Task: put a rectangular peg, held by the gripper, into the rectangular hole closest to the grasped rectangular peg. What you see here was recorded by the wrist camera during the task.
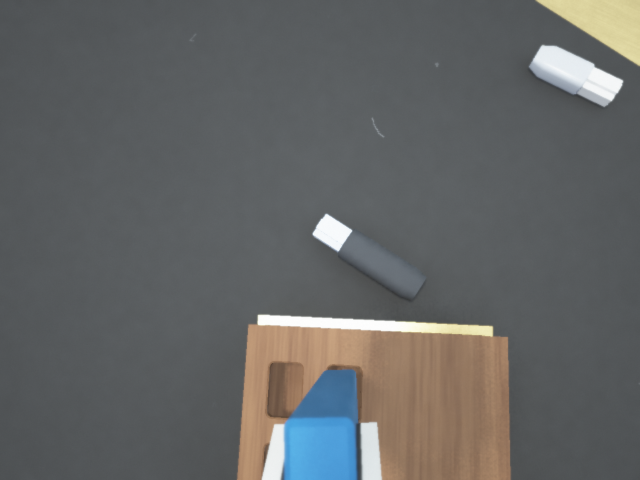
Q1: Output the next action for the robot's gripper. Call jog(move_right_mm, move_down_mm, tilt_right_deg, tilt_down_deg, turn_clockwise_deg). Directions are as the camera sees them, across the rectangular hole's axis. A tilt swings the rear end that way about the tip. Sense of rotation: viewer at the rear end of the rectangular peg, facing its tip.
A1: jog(0.8, 0.0, 0, 0, 5)
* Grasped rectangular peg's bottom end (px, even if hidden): [340, 397]
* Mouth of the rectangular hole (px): [343, 393]
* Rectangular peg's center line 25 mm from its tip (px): [337, 409]
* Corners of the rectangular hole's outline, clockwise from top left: [327, 365], [361, 367], [359, 423], [325, 421]
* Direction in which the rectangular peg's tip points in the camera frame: [0.08, 0.18, 0.98]
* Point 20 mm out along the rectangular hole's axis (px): [341, 402]

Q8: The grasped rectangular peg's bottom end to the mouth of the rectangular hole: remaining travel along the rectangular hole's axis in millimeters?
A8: Can't tell exactly from nearly end-on: roughly 0 to 14 mm. A look from the side would settle it.
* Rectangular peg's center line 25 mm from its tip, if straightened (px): [336, 409]
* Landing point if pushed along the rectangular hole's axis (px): [341, 393]
